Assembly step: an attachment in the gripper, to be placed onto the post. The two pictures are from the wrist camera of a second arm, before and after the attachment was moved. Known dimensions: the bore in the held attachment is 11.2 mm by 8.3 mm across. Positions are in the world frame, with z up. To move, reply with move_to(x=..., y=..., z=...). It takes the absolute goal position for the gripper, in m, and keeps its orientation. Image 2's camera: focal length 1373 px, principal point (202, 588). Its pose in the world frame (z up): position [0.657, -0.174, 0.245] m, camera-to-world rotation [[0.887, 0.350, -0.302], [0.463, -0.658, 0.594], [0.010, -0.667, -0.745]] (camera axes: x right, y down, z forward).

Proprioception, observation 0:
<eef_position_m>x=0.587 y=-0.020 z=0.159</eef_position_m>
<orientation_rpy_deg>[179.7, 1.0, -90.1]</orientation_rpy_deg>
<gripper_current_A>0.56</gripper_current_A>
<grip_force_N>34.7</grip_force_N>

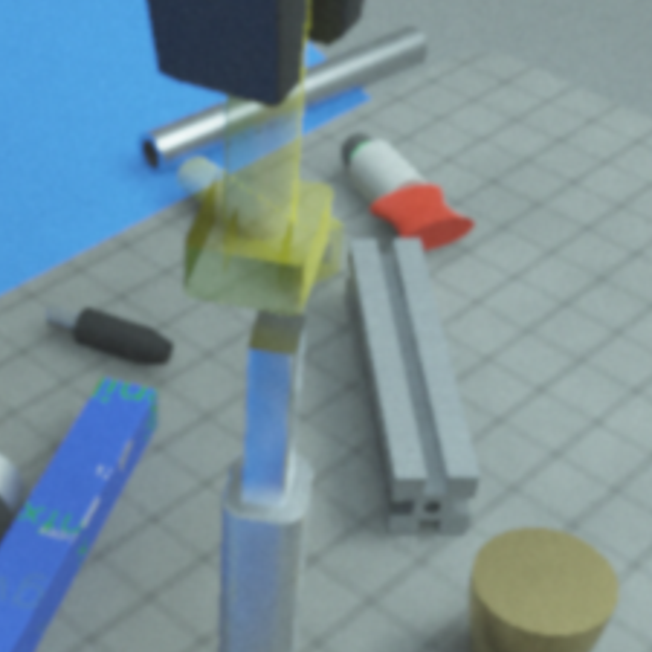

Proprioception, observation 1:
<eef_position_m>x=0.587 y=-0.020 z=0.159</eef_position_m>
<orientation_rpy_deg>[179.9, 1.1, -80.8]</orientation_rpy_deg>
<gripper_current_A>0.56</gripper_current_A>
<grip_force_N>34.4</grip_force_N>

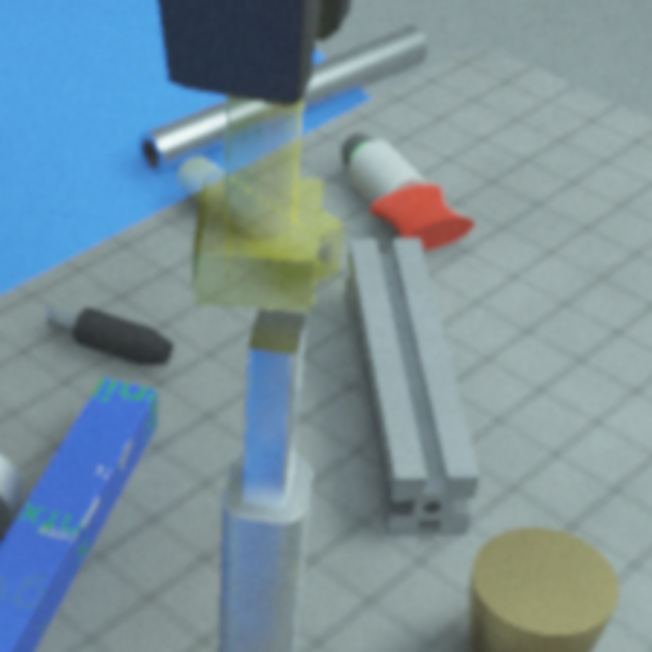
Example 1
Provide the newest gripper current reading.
0.56 A
